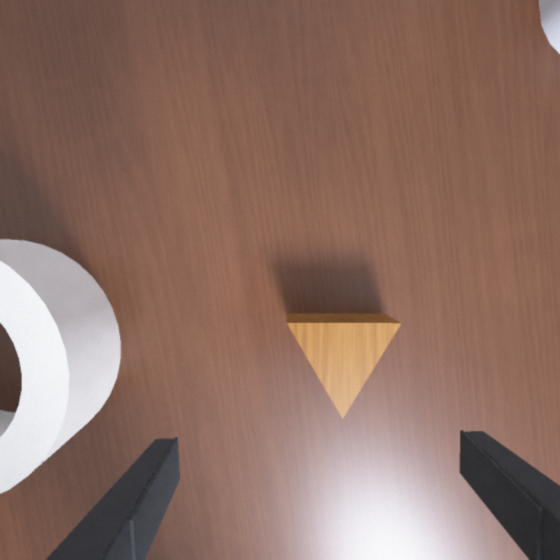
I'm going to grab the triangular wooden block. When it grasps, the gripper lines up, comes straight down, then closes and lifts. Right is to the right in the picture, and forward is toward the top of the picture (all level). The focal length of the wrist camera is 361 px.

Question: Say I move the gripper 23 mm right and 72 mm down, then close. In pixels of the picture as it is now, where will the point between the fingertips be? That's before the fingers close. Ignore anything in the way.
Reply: (350, 374)

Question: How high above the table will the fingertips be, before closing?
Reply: 15 mm

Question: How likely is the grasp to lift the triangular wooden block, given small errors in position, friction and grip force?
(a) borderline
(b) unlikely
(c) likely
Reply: a

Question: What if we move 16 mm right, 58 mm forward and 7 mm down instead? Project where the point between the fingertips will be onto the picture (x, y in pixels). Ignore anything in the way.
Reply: (368, 264)

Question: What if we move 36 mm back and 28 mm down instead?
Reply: (310, 501)
